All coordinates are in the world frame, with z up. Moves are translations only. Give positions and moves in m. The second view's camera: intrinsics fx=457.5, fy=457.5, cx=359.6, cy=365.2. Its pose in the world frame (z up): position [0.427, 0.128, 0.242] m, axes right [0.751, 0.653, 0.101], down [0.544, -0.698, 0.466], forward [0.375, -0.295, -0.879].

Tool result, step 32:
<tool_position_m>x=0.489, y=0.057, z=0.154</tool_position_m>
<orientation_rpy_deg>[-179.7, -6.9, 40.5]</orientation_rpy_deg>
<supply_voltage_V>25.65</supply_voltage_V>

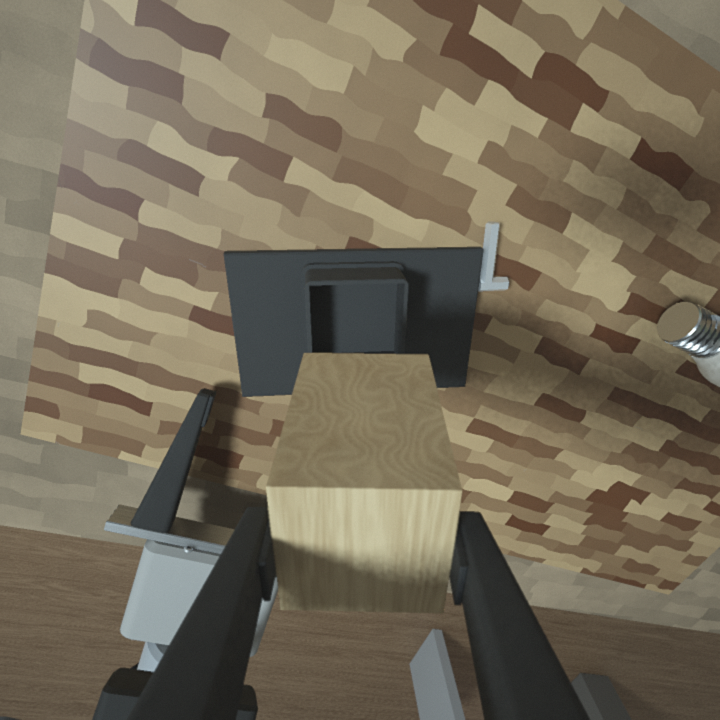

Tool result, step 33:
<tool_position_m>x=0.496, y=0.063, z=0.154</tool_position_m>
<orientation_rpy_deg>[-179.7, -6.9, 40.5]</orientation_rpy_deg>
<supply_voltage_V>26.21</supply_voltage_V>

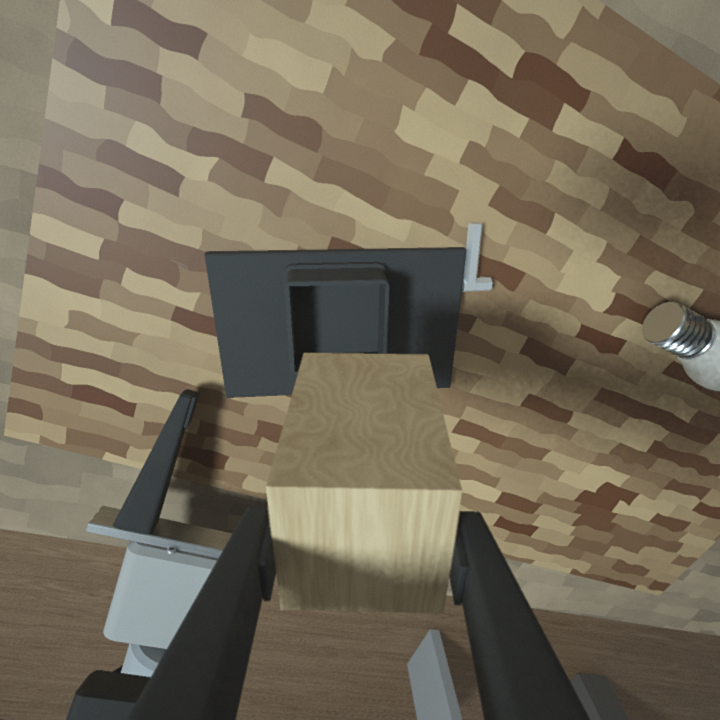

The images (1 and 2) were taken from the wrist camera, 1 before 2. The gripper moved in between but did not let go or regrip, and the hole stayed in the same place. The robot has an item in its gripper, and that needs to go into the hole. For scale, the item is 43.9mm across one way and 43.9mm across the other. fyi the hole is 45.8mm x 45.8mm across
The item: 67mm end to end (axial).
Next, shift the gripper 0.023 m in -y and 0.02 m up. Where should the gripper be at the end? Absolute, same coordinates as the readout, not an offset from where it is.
x=0.496, y=0.040, z=0.174
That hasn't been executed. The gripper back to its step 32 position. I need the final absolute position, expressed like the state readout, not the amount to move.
x=0.489, y=0.057, z=0.154
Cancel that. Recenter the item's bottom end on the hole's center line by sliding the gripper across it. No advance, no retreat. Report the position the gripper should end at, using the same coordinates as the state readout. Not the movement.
x=0.489, y=0.061, z=0.154
